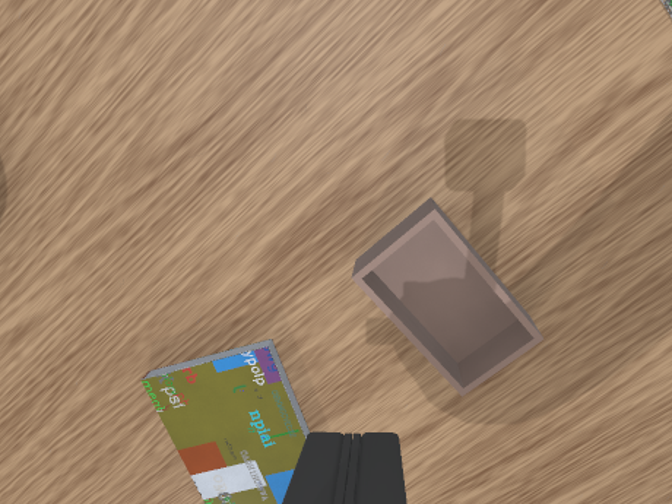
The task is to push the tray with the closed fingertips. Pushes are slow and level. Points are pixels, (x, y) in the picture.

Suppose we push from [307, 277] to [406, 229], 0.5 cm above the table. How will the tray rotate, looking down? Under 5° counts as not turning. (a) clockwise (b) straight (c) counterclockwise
a
